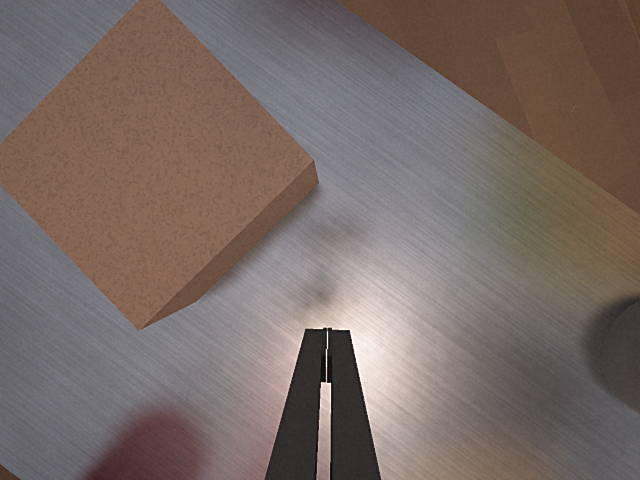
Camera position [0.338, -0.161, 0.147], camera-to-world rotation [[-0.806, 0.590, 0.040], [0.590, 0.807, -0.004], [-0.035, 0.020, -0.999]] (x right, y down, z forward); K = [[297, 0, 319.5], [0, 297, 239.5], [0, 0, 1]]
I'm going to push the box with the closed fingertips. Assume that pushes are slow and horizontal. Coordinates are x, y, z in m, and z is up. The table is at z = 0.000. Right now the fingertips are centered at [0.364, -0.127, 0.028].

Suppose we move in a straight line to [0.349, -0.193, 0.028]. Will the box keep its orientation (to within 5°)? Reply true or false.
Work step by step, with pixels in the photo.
The push goes from [327, 339] to [260, 185].
In the photo, it goes mostly up.
The center of mass is at [177, 175]. Projected to the push's height, it's at [171, 172].
The push's line passes right of the center of mass.
Pushing up, right of the center of mass, turns it counterclockwise.
Answer: false
